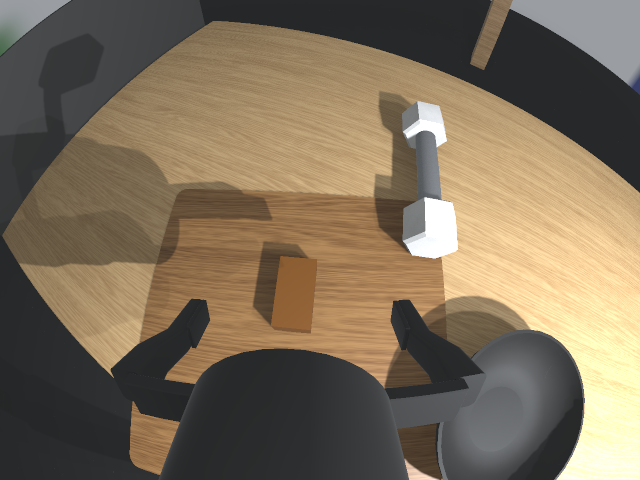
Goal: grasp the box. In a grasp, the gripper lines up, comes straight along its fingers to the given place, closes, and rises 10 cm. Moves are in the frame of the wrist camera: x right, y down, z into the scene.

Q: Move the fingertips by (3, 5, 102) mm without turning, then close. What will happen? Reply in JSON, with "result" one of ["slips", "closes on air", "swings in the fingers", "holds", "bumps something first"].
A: {"result": "holds"}
